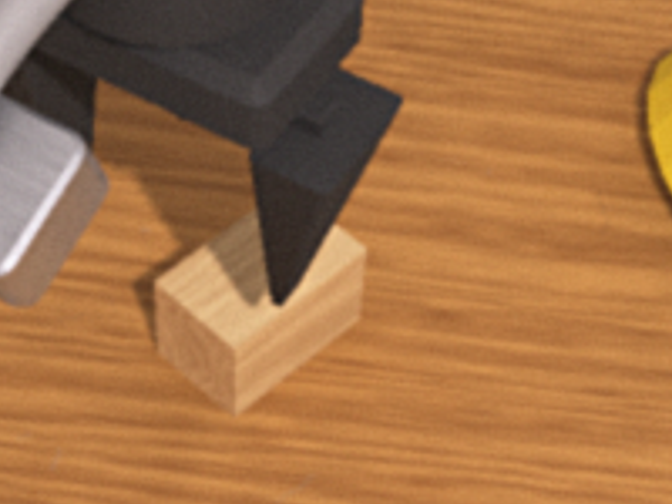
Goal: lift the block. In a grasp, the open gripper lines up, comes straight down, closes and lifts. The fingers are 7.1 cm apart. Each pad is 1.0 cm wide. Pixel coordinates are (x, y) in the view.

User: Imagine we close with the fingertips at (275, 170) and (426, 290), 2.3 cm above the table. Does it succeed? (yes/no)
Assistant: no
